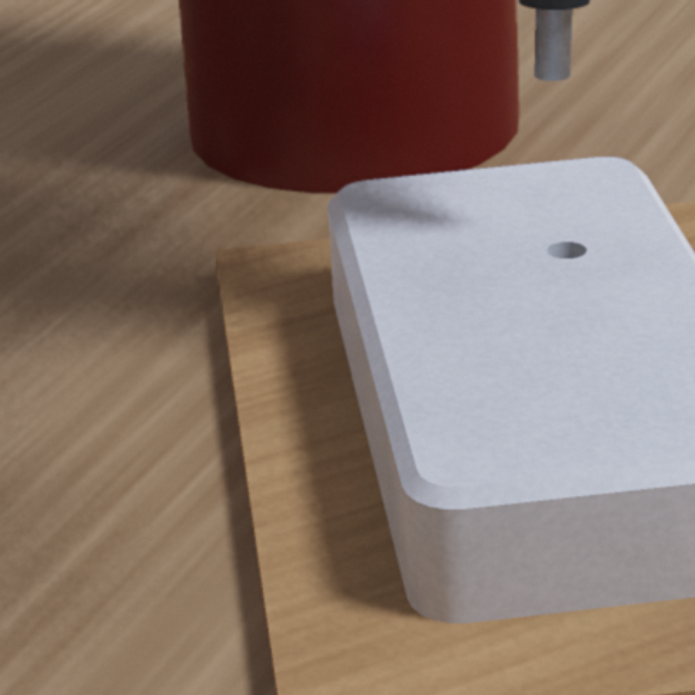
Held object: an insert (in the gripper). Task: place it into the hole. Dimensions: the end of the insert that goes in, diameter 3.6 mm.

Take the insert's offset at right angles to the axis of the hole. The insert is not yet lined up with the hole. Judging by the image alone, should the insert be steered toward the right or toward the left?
Toward the right

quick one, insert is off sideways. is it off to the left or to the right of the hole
to the left

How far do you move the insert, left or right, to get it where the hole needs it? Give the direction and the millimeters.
1 mm right

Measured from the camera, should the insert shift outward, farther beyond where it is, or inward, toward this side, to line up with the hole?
Inward

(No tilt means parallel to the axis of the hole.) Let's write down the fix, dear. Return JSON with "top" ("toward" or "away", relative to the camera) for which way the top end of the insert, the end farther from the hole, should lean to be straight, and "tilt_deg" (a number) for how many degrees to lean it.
{"top": "toward", "tilt_deg": 6.2}
